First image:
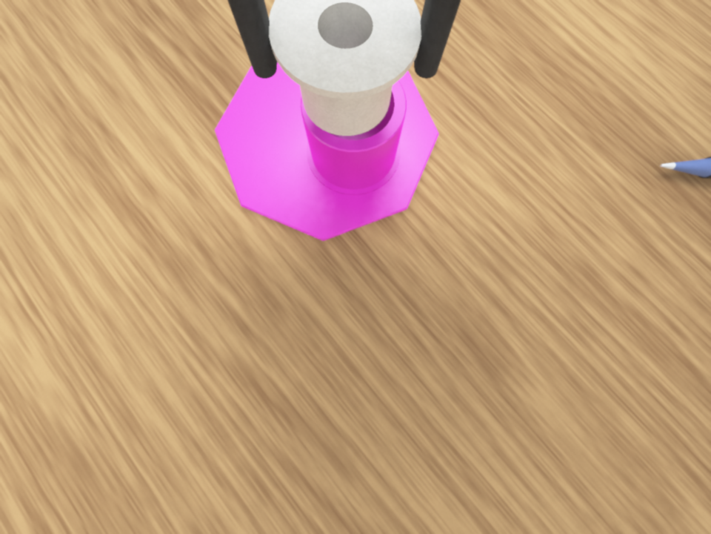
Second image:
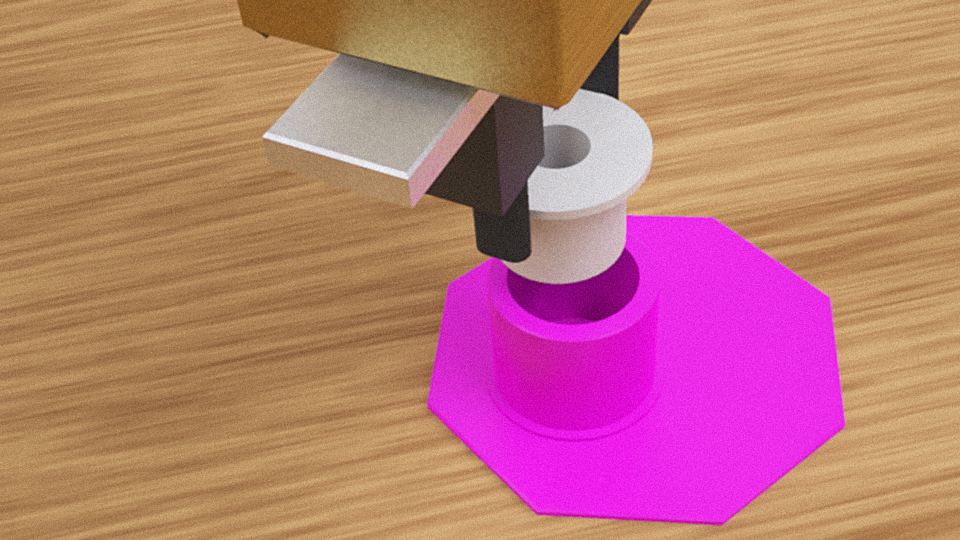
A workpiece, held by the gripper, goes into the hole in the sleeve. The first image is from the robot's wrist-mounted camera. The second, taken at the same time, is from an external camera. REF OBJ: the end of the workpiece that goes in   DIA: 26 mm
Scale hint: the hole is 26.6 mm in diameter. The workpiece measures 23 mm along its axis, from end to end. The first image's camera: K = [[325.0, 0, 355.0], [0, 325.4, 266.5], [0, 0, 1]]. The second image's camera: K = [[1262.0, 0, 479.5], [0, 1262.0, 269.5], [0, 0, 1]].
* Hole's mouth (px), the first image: (353, 102)
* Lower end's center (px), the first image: (346, 96)
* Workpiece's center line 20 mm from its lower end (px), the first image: (345, 36)
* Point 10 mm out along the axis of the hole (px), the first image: (353, 79)
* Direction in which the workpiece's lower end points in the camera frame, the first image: [-0.02, 0.19, 0.98]
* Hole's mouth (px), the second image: (572, 275)
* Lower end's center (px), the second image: (559, 235)
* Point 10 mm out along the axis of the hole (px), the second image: (572, 239)
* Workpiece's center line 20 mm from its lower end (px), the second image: (556, 158)
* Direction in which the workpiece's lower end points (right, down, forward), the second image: [0.07, 0.70, 0.71]
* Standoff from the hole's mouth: 7.7 mm
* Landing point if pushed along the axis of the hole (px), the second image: (560, 263)
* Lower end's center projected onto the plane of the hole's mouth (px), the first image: (346, 113)

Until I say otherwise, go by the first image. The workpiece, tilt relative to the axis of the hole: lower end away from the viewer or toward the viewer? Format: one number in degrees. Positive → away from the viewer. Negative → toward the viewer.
0

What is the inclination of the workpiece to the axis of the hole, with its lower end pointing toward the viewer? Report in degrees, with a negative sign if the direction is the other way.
0

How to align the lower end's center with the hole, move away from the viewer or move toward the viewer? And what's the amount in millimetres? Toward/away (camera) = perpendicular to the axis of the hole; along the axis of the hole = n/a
Away, 3.8 mm

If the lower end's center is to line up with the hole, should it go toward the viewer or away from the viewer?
Away
